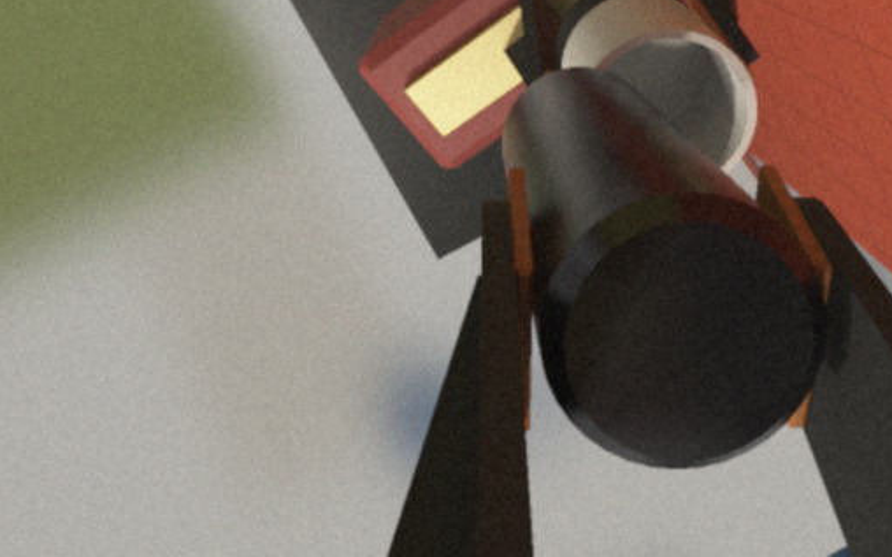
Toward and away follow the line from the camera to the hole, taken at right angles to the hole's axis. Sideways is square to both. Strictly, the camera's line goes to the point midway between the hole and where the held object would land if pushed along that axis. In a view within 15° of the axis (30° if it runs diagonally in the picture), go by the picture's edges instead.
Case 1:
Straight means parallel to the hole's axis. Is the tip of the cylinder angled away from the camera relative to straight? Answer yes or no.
yes

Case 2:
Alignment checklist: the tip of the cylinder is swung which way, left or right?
left

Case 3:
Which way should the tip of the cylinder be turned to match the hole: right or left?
Right

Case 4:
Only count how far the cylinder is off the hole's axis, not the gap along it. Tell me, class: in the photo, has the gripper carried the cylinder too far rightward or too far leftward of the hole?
It has carried it too far leftward.
